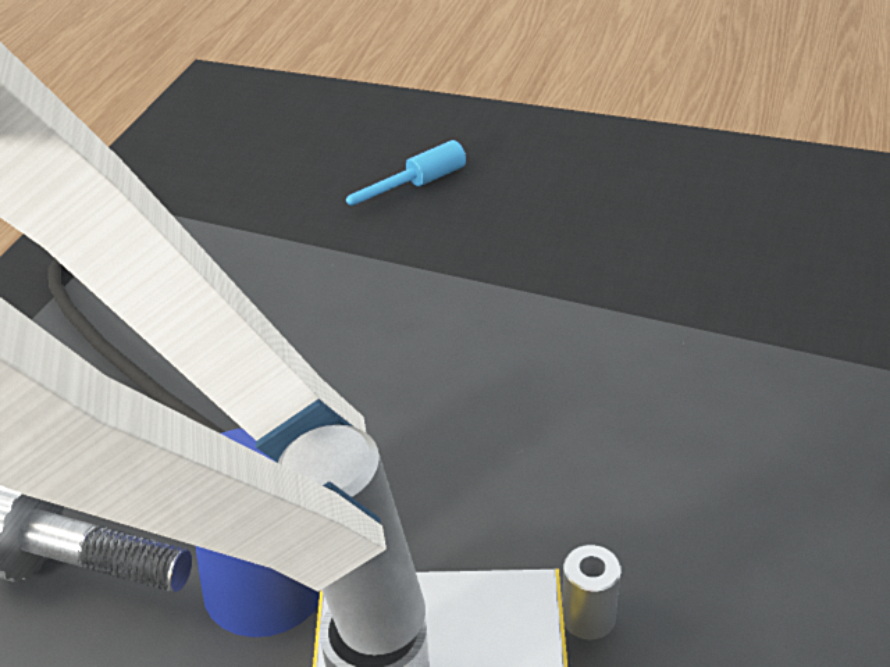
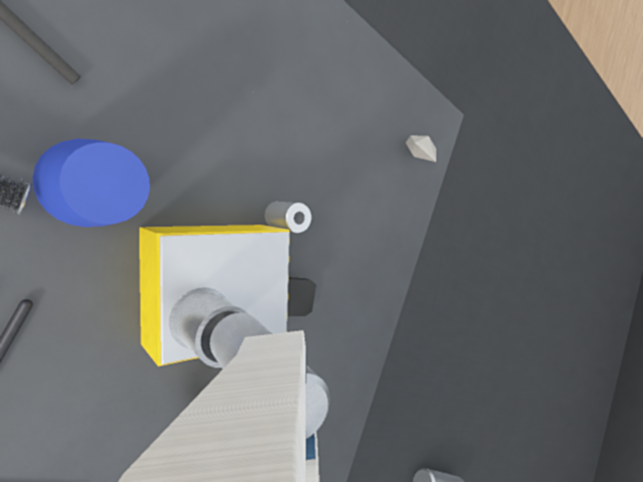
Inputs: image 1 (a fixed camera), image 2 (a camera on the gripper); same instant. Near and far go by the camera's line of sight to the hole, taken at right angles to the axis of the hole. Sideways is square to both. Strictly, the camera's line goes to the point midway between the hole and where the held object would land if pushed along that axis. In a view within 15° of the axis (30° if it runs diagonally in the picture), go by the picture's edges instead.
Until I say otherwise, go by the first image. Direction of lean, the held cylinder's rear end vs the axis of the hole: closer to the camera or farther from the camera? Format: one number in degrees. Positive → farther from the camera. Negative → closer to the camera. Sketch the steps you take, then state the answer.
Tip at (382, 618)
50 mm back along its center line: (342, 507)
If it were straight, that would be at (368, 499)
The difference has a component of 3.3 px closer to the camera
At about 3.09 px/mm, that's 3.3 / 3.09 = 1.1 mm
Its rear end leans asin(1.1 / 50) = 1° that way, so its tip points farther from the camera
Answer: -1
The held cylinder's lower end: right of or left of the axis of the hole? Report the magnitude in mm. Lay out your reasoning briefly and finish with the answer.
Tip at (382, 618), hole at (373, 629)
Gap along the axis ≈ 4.2 mm
Pushed straight in, it lands at (383, 627)
Its miss has a component of 10.5 px right
Scale that way ≈ 3.6 px/mm
Offset = 10.5 / 3.6 = 2.9 mm
Answer: 2.9 mm right
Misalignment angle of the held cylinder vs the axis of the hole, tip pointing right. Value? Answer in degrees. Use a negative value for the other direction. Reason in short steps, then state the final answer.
Tip at (382, 618)
50 mm back along its center line: (342, 507)
If it were straight, that would be at (368, 499)
The difference has a component of 26.5 px left
At about 4.06 px/mm, that's 26.5 / 4.06 = 6.5 mm
Its rear end leans asin(6.5 / 50) = 7° that way, so its tip points right
Answer: 7
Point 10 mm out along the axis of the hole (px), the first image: (370, 607)
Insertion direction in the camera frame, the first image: [0.03, 0.75, 0.66]
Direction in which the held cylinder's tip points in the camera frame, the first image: [0.16, 0.71, 0.68]
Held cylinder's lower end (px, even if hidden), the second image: (235, 337)
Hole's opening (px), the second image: (226, 336)
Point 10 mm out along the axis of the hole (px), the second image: (235, 343)
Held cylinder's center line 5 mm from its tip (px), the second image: (239, 341)
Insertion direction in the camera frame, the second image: [-0.59, -0.11, 0.80]
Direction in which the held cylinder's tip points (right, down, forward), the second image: [-0.48, -0.16, 0.86]
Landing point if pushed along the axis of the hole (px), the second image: (232, 334)
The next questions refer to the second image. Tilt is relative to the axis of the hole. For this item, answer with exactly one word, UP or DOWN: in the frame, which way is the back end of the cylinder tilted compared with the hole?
DOWN
